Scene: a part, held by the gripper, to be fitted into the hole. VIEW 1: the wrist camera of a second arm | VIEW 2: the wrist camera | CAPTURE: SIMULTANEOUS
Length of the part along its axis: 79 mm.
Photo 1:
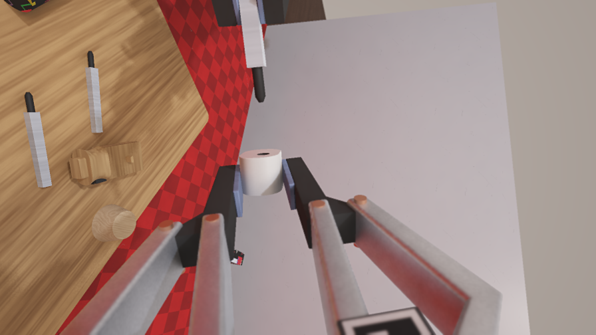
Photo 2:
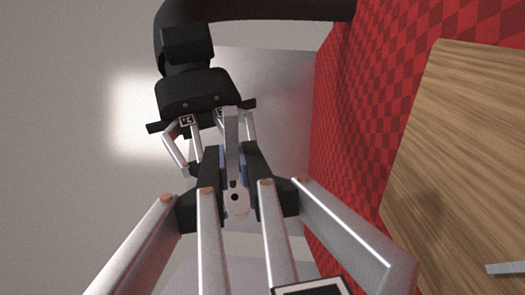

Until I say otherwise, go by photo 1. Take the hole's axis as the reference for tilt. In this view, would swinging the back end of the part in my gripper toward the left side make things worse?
Yes
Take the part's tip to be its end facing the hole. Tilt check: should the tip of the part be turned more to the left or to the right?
left
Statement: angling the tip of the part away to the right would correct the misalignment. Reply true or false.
false
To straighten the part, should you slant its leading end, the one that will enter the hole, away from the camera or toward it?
toward
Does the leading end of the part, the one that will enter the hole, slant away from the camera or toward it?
away
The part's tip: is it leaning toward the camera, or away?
away
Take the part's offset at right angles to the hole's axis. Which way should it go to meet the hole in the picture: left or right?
Left
